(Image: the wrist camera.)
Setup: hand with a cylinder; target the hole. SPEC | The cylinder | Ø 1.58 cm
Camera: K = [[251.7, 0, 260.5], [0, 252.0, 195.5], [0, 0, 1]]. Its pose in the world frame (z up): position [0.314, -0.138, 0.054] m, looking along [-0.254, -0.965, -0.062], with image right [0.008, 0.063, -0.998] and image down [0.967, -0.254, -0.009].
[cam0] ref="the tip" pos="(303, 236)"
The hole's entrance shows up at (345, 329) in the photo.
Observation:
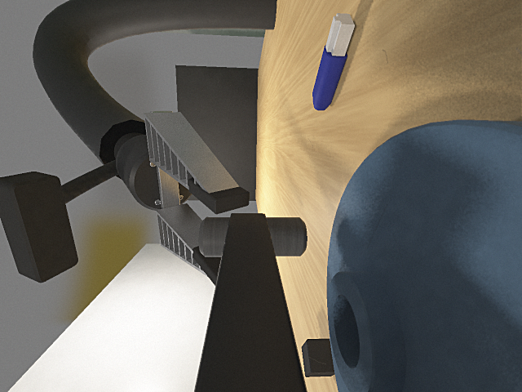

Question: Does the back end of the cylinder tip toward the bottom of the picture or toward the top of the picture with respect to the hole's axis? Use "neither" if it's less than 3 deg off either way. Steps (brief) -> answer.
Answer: Tip at (303, 236)
30 mm back along its center line: (230, 236)
If it were straight, that would be at (230, 236)
The difference has a component of 0.0 px toward the top of the picture
At about 2.48 px/mm, that's 0.0 / 2.48 = 0.0 mm
Its back end leans asin(0.0 / 30) = 0° that way
So: neither
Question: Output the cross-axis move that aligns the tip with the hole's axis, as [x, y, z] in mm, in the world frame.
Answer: [27.5, 31.1, 0.0]
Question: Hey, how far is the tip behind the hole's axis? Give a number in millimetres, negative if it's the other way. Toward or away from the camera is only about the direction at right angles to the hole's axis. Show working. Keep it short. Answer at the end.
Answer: Tip at (303, 236), hole at (345, 329)
Gap along the axis ≈ 2.6 mm
Pushed straight in, it lands at (309, 236)
Its miss has a component of 26.4 px away from the viewer
Scale that way ≈ 0.88 px/mm
Offset = 26.4 / 0.88 = 30.0 mm
So: 30.0
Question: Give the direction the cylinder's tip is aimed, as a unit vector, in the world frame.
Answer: [0.00, 0.00, -1.00]
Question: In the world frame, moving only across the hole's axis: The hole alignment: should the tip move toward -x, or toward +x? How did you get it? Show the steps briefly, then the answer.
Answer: Move toward the bottom of the picture ≈ 28.8 mm, along [1.00, 0.04, 0.00]
Move away from the viewer ≈ -29.9 mm, along [0.04, -1.00, 0.00]
x: 28.8 × 1.0 + -29.9 × 0.04 = 27.6 mm
So: +x
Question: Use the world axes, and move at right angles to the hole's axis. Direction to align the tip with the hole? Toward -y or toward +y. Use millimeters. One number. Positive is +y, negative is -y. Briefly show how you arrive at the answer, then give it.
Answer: Move toward the bottom of the picture ≈ 28.8 mm, along [1.00, 0.04, 0.00]
Move away from the viewer ≈ -29.9 mm, along [0.04, -1.00, 0.00]
y: 28.8 × 0.04 + -29.9 × -1.0 = 31.1 mm
So: 31.1
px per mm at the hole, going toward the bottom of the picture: 4.2
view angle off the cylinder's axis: 77 deg
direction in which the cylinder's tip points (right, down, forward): [1.00, 0.01, 0.06]
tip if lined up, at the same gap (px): (335, 329)
